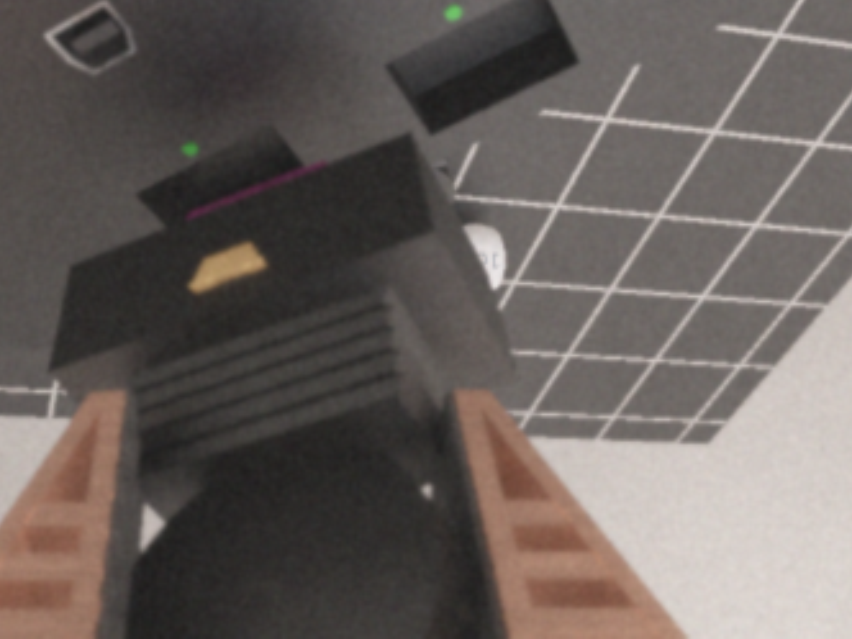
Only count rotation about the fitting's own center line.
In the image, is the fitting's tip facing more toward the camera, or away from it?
away
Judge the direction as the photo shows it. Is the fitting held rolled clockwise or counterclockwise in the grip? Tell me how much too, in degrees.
27° counterclockwise
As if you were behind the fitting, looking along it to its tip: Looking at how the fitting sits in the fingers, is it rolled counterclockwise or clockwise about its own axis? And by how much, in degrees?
27° counterclockwise
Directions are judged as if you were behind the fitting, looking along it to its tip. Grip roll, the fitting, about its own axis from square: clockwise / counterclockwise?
counterclockwise
